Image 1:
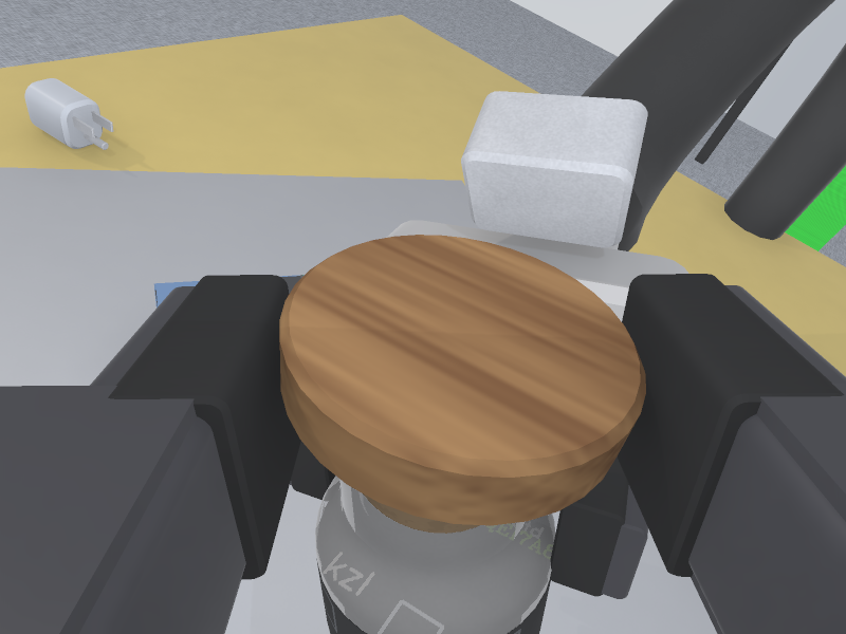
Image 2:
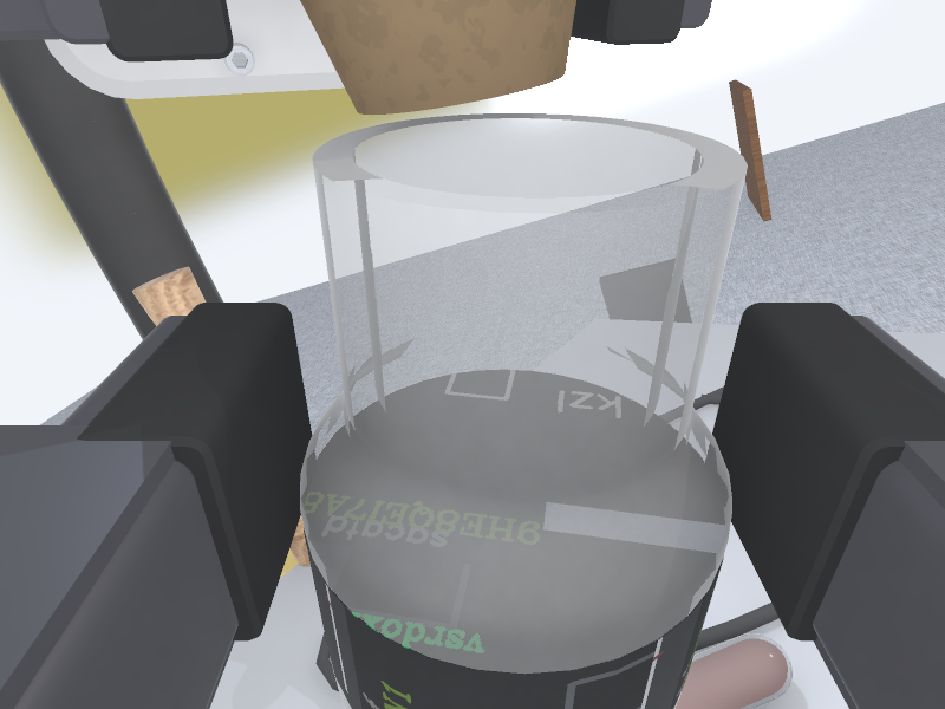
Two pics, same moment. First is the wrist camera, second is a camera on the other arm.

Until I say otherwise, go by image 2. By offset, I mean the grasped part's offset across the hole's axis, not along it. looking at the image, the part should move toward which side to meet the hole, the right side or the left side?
the right side
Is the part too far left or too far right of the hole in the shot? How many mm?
Left, 6.5 mm
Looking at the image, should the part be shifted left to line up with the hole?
No
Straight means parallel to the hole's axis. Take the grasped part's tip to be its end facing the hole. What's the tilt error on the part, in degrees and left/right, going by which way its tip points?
9° right
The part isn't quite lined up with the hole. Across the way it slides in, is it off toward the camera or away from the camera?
away
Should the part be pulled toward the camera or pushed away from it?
pulled
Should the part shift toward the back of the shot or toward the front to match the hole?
Toward the front
